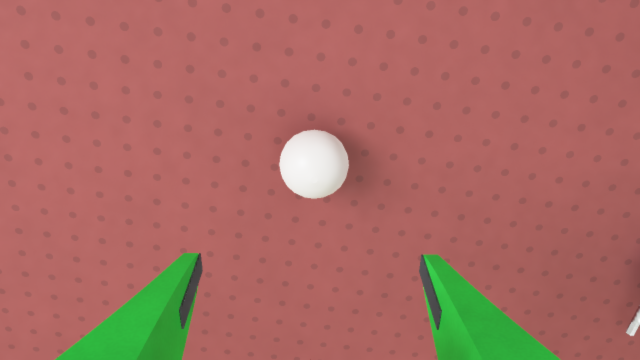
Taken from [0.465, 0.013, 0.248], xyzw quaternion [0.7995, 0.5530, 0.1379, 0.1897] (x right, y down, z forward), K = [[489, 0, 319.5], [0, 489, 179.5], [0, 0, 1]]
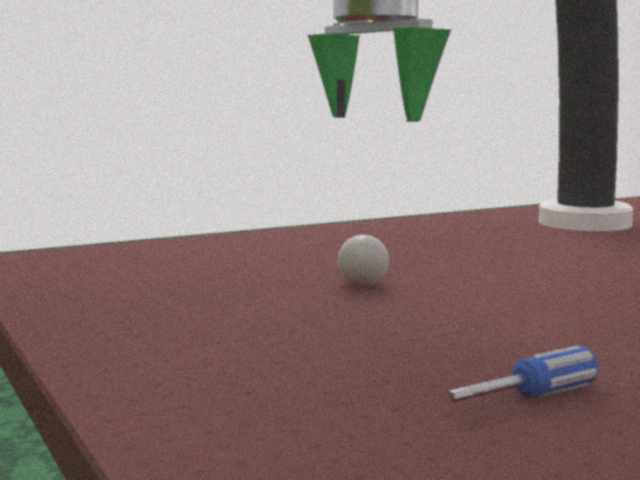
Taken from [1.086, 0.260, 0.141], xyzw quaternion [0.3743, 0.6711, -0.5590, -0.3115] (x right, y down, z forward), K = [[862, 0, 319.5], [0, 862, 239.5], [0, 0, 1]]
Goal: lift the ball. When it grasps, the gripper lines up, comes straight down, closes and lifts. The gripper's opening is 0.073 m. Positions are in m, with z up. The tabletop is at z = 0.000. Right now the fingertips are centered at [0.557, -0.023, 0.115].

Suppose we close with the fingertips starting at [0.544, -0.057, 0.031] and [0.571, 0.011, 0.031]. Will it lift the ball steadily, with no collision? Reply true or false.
false
